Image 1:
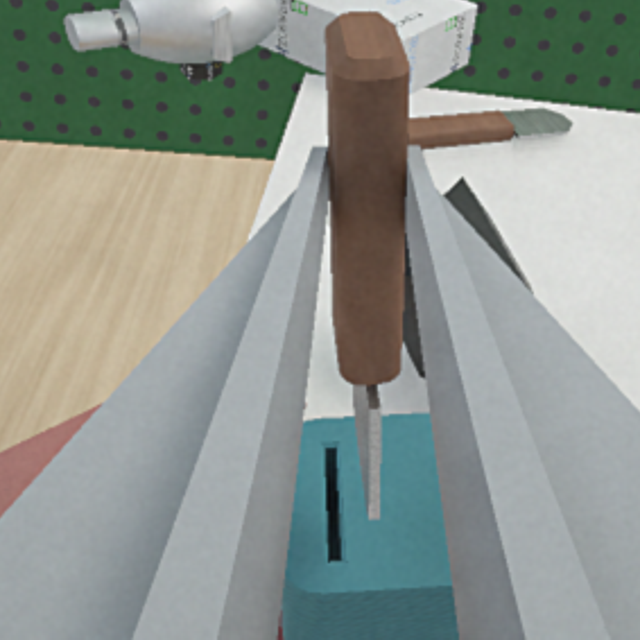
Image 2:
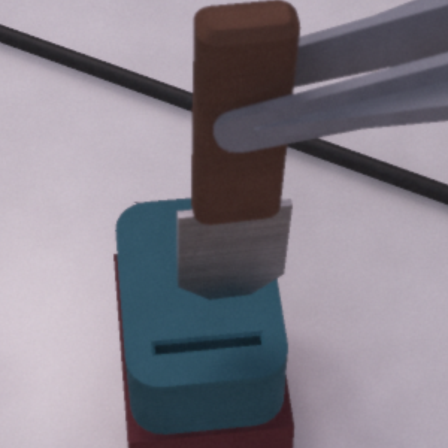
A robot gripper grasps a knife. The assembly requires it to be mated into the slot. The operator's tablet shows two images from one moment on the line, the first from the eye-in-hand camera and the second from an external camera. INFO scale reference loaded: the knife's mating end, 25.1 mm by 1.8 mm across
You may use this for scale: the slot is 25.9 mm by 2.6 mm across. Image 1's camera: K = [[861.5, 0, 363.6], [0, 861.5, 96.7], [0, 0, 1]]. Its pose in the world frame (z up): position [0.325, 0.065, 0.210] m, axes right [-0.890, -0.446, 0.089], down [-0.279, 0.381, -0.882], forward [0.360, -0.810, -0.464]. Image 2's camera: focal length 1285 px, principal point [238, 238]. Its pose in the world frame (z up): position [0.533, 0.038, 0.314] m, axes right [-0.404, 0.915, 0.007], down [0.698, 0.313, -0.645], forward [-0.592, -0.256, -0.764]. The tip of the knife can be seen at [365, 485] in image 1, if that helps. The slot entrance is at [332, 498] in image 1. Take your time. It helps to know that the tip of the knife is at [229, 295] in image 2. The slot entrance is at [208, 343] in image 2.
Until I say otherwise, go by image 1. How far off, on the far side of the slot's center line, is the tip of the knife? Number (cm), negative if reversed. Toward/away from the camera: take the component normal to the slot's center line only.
-0.55
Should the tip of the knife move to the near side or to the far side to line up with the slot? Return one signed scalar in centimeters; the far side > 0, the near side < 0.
0.55
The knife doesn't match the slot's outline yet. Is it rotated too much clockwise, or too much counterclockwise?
It's rotated too much counterclockwise.
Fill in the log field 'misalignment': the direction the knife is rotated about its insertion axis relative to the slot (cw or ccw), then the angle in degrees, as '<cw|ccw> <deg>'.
ccw 3.1
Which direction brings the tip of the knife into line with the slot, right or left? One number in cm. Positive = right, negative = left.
-0.64
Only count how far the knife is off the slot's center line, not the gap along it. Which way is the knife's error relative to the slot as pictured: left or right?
Right
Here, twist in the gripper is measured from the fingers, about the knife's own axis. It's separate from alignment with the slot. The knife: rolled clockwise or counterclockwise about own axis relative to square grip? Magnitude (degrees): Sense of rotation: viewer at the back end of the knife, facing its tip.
Counterclockwise, 7.0°
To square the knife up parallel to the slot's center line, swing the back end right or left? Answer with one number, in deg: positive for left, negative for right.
-0.5
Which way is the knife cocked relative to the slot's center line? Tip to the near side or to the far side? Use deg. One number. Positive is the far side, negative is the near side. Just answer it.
1.3
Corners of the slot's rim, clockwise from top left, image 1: [324, 445], [336, 444], [342, 559], [327, 559]
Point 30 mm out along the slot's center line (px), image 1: [330, 389]
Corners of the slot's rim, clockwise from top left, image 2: [154, 343], [260, 333], [261, 343], [155, 353]
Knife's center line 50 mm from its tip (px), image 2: [237, 165]
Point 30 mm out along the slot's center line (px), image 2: [207, 274]
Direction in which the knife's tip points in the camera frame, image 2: [-0.04, 0.57, 0.82]
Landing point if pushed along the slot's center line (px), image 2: [229, 320]
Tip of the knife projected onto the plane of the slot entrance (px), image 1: [364, 523]
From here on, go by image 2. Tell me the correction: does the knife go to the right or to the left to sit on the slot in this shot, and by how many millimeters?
To the left, 5.1 millimeters
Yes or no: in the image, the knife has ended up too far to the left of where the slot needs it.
No
